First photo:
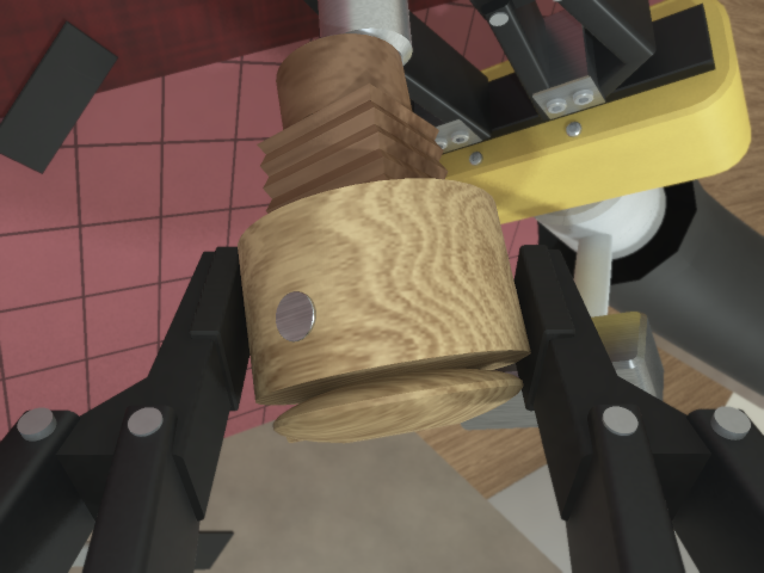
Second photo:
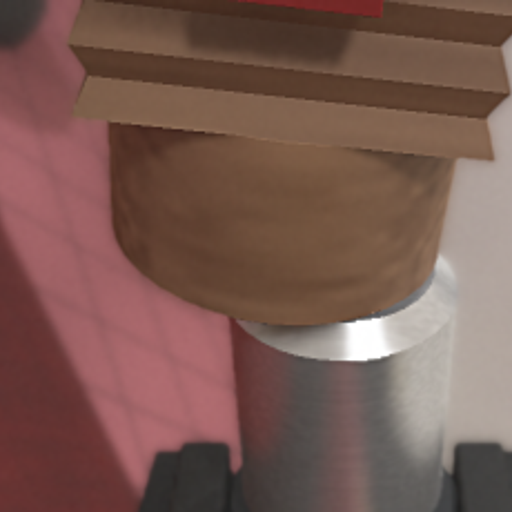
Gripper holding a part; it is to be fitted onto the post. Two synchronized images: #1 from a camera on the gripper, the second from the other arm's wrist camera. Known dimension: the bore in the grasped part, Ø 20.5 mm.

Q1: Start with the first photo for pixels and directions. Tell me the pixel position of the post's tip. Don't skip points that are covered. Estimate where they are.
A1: (367, 63)

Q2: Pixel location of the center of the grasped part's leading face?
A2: (339, 74)

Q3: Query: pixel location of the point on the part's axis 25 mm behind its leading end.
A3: (358, 184)

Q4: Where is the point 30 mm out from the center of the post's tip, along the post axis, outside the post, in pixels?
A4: (378, 202)

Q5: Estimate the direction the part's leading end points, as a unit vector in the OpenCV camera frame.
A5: [-0.17, -0.96, 0.24]

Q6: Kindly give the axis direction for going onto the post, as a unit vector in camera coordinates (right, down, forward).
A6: [-0.08, -0.98, 0.18]

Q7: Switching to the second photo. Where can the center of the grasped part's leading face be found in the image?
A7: (277, 226)

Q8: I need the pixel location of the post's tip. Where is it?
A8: (341, 265)

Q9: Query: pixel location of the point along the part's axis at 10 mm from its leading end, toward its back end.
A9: (287, 109)

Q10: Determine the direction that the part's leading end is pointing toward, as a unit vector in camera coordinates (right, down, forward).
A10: [-0.11, 0.67, 0.73]

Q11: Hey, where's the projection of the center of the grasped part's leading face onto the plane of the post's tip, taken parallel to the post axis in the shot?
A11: (278, 244)

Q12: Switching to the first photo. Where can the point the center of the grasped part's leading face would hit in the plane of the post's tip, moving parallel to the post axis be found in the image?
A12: (339, 66)

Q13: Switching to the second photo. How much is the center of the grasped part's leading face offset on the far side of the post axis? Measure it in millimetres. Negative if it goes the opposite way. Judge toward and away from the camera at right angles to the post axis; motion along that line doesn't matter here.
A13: 3.2

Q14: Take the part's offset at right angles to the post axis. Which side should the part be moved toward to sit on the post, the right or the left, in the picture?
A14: right

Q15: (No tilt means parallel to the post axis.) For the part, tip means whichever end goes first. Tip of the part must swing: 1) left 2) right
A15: 2

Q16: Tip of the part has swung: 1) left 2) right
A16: 1

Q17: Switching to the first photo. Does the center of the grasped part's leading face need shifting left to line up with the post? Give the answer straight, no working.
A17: No

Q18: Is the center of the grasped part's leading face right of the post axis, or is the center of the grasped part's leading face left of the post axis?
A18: Left
